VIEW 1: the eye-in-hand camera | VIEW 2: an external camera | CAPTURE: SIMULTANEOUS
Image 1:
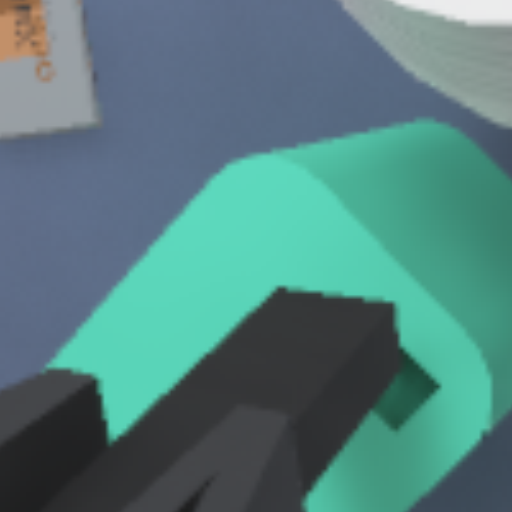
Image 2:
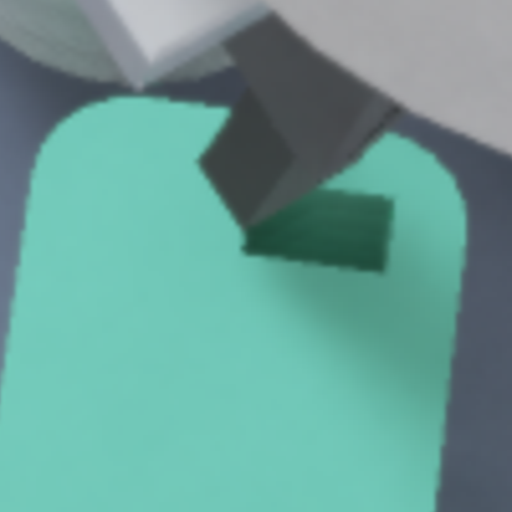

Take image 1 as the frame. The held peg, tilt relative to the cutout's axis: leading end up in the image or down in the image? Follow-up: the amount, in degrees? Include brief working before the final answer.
Leading end at (340, 326)
10 mm back along its center line: (295, 377)
If it were straight, that would be at (292, 352)
The difference has a component of 25.7 px down in the image
At about 11.86 px/mm, that's 25.7 / 11.86 = 2.2 mm
Its tail end leans asin(2.2 / 10) = 13° that way, so its leading end points up in the image
=> Up, 13°
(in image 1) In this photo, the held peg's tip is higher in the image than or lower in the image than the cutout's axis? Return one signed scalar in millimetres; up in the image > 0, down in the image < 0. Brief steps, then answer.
Leading end at (340, 326), cutout at (373, 365)
Gap along the axis ≈ 4.5 mm
Pushed straight in, it lands at (359, 316)
Its miss has a component of 47.0 px up in the image
Scale that way ≈ 10.65 px/mm
Offset = 47.0 / 10.65 = 4.4 mm
=> 4.4
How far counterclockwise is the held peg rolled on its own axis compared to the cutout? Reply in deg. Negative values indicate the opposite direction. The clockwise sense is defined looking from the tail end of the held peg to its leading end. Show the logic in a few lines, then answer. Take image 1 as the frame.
Across its leading end, its midline runs from (282, 318) to (399, 334)
Matched to the cutout, that would run from (292, 283) to (388, 369)
So it's rolled about 42° counterclockwise
=> 42
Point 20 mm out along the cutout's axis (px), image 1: (280, 424)
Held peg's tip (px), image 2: (276, 163)
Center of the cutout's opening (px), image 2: (318, 225)
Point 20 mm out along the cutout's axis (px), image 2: (343, 101)
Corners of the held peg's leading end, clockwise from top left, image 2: (195, 163), (312, 94), (358, 163), (241, 233)
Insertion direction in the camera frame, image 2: [-0.01, 0.43, 0.90]
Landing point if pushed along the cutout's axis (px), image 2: (271, 190)
